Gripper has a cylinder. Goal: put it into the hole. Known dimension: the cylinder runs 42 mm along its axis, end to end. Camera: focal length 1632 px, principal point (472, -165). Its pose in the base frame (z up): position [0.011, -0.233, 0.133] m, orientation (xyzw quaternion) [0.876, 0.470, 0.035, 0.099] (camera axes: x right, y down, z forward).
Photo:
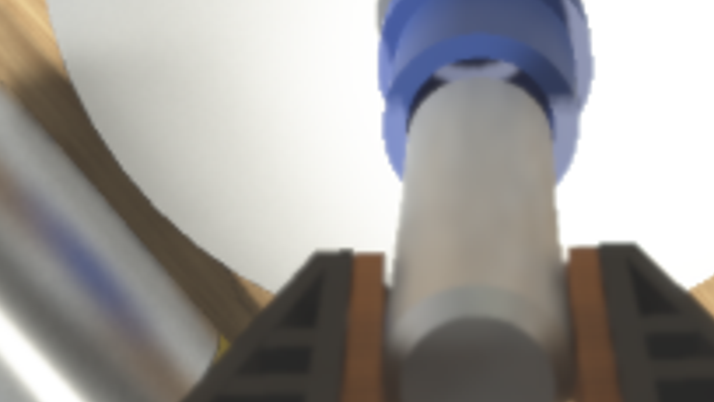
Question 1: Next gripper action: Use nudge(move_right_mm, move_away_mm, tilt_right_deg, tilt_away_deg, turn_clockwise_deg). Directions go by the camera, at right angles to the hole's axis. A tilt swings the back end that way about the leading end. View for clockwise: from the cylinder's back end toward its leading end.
nudge(0.0, 0.0, -1, 0, 0)
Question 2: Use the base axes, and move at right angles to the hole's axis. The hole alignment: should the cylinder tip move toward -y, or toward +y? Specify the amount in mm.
0 mm
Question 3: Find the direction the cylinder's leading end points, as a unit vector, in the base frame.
[-0.01, -0.02, -1.00]
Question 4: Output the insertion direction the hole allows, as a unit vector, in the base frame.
[0.00, 0.00, -1.00]
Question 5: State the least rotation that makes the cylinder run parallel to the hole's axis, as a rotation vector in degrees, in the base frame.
[1, -1, 0]
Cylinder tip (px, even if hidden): (479, 139)
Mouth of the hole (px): (480, 128)
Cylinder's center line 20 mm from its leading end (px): (478, 236)
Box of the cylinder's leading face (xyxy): [424, 86, 535, 191]
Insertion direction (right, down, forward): [0.03, -0.21, 0.98]
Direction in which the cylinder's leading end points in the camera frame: [0.01, -0.21, 0.98]
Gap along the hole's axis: 3 mm
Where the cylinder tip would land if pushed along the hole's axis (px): (480, 128)
